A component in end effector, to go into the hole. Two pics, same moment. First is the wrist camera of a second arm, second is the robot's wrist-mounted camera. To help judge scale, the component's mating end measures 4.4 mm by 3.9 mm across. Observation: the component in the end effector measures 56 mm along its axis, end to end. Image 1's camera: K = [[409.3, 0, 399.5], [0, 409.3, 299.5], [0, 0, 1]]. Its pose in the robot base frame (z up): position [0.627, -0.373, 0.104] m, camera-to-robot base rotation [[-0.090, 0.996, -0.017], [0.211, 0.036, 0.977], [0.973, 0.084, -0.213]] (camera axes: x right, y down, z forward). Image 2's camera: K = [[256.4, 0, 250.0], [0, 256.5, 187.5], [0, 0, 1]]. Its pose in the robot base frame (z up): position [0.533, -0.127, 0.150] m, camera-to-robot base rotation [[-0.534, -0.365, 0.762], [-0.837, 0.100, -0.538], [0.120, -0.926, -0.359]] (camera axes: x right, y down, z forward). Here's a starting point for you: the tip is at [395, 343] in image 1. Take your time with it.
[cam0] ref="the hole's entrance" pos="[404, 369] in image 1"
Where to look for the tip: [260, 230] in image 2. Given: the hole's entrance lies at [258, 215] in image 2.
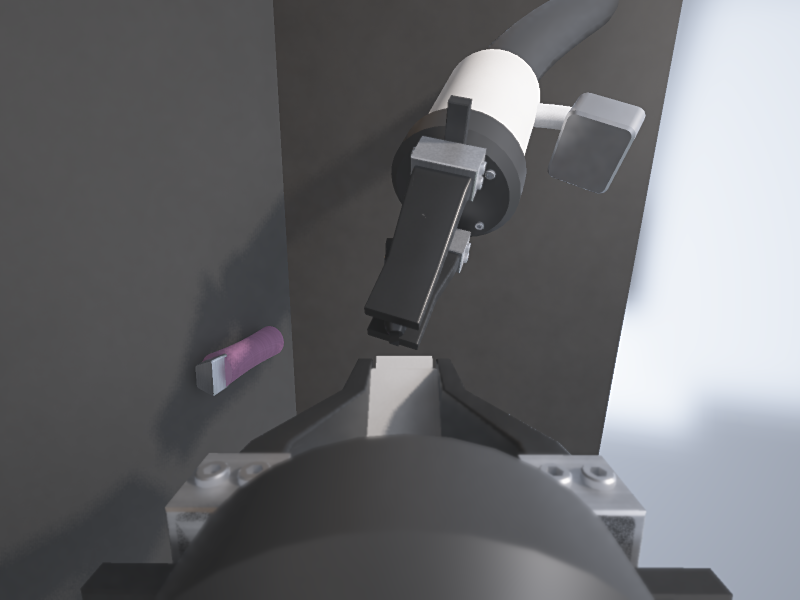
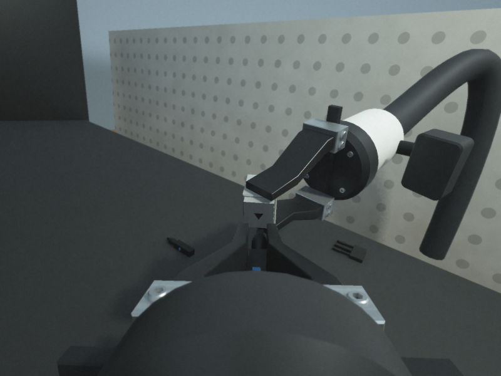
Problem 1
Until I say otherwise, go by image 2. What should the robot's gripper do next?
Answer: Roll the component 2 degrees clockwise, as seen from its tail end. Move the component 2 mm to the left and 3 mm nearer to the camera. Then push it straight in.
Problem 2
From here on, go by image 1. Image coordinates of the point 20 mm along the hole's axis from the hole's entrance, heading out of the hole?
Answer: [404, 327]
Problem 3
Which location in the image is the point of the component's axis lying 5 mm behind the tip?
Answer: [395, 333]
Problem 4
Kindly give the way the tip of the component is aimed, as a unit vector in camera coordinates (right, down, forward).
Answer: [-0.01, 0.78, -0.62]
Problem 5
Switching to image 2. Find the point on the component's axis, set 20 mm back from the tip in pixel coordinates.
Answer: [258, 254]
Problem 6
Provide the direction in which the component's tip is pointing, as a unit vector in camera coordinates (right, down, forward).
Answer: [0.09, -0.52, 0.85]
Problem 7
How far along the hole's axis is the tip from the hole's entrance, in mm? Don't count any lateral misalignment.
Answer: 10 mm
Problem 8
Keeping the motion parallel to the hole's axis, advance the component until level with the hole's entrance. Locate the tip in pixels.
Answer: [261, 220]
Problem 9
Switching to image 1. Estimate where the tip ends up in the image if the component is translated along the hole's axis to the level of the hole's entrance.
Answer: [395, 366]
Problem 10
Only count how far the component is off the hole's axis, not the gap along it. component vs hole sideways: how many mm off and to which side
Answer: 3 mm, left
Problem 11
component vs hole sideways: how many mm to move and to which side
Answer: 3 mm, right
